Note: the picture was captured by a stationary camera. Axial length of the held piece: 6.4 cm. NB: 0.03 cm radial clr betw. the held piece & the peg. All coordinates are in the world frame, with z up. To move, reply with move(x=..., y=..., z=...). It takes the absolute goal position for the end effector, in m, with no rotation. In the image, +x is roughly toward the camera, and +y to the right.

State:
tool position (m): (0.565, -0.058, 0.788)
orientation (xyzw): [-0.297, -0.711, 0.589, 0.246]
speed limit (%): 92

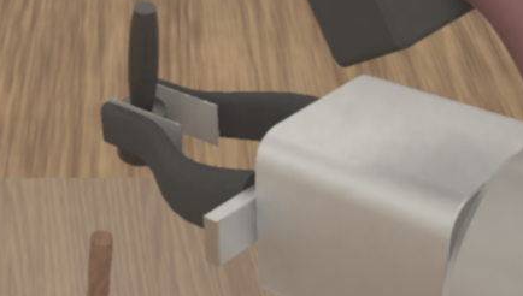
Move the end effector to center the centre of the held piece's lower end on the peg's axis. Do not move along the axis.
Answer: move(x=0.569, y=-0.071, z=0.788)
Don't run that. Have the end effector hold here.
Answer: move(x=0.565, y=-0.058, z=0.788)
